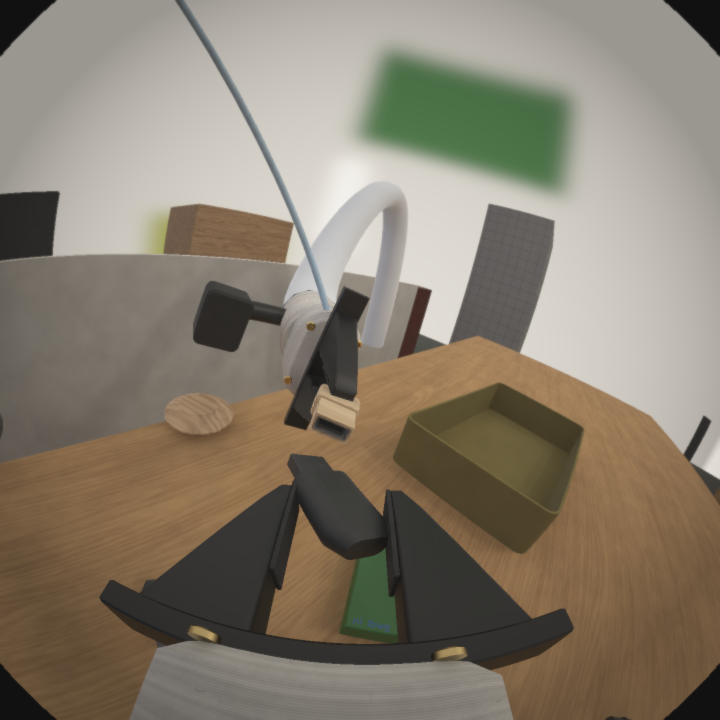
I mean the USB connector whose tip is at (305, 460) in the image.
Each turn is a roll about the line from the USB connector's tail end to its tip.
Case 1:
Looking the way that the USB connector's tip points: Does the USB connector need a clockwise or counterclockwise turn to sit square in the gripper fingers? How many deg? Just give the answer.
22° counterclockwise
